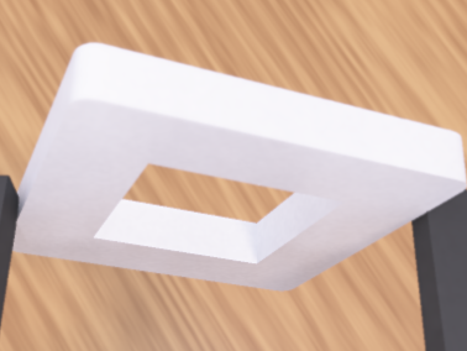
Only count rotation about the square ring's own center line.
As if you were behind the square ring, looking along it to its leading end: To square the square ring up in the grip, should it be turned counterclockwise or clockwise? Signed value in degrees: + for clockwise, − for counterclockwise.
-22
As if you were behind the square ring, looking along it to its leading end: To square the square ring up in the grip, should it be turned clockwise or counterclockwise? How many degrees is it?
22° counterclockwise
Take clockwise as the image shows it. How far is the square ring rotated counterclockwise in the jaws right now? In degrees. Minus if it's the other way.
-22
